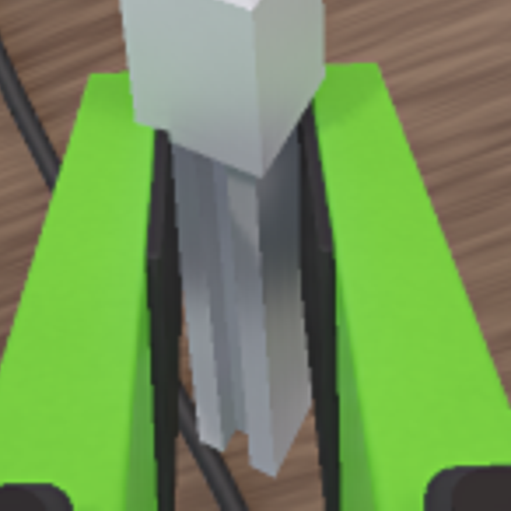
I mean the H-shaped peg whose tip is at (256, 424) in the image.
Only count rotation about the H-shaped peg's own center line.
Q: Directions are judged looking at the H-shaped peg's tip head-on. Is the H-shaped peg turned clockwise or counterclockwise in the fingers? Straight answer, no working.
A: Counterclockwise
